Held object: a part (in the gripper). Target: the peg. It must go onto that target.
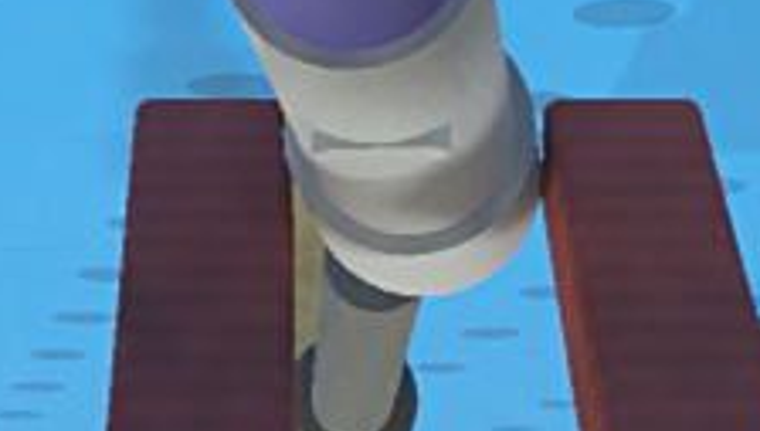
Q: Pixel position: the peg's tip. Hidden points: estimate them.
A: (377, 258)
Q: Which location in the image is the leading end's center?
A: (424, 178)
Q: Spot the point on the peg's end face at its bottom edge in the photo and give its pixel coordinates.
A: (378, 312)
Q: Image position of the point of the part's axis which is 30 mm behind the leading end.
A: (376, 23)
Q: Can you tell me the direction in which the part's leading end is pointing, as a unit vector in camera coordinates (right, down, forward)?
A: [0.13, 0.42, 0.90]
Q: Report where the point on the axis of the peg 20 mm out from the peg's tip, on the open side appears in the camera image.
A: (389, 188)
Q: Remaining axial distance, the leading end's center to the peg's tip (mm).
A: Can't tell exactly when looking along the axis: about 14 to 33 mm. A side view would help.
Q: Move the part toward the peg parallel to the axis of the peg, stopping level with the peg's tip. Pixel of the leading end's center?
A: (399, 285)
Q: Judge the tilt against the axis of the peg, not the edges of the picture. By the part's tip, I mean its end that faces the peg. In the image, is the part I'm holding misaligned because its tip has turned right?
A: Yes
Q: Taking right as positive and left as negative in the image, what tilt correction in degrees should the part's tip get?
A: -7°
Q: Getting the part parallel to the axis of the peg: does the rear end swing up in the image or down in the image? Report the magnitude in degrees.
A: 0°
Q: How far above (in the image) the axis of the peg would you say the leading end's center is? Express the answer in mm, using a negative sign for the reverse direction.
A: -2
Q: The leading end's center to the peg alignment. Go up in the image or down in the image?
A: up
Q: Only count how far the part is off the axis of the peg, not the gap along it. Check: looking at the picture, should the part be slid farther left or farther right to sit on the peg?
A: Farther left
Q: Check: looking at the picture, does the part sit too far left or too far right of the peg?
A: Too far right
